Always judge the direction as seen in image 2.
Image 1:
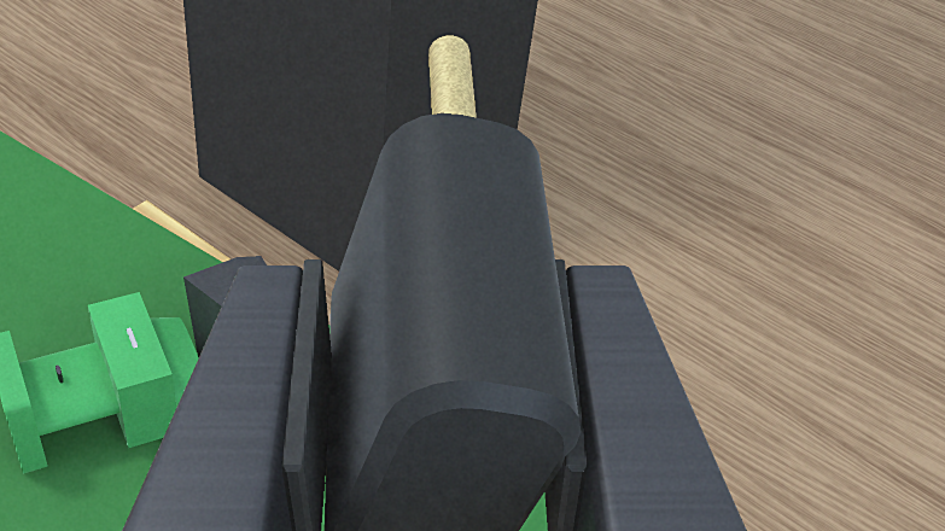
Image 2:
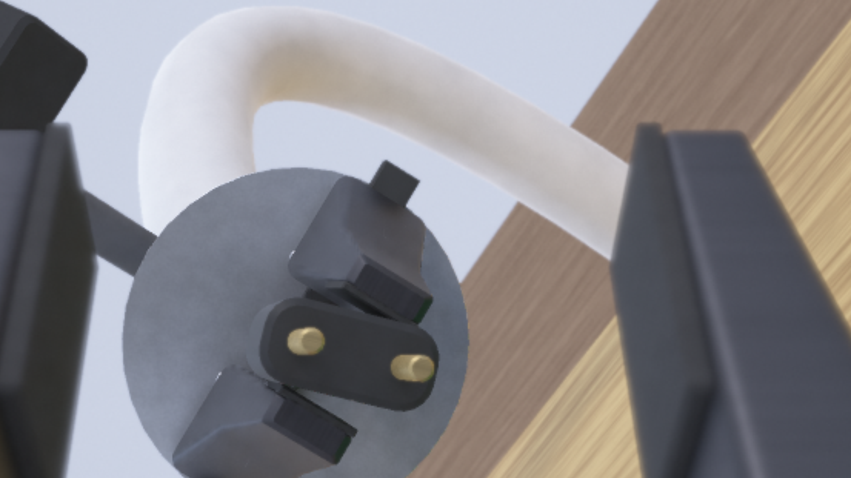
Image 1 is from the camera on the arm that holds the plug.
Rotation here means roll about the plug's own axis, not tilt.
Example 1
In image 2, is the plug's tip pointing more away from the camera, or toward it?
Toward
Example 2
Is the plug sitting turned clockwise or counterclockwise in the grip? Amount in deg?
Counterclockwise, 17 deg
